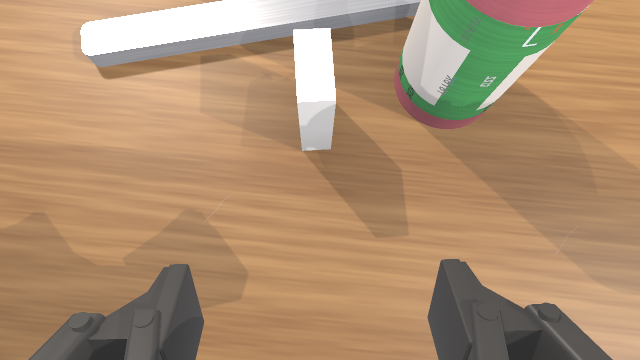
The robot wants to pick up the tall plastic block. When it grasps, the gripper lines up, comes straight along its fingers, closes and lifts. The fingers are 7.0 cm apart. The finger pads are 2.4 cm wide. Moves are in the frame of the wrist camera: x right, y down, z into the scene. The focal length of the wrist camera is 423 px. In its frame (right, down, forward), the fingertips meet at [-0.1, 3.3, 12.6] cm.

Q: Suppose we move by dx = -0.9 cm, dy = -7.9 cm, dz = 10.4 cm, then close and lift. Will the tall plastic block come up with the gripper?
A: Yes.

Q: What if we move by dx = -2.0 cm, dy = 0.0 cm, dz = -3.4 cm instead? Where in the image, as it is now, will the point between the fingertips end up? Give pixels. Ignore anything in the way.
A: [221, 333]

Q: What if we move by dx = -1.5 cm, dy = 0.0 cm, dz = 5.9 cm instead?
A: [282, 256]

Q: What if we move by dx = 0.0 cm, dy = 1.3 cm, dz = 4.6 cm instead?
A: [316, 294]

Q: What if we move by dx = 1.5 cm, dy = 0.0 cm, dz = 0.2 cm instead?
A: [365, 290]

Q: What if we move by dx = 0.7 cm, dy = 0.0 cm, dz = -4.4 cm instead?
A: [351, 352]

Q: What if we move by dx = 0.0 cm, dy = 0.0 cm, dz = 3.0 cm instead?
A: [316, 270]
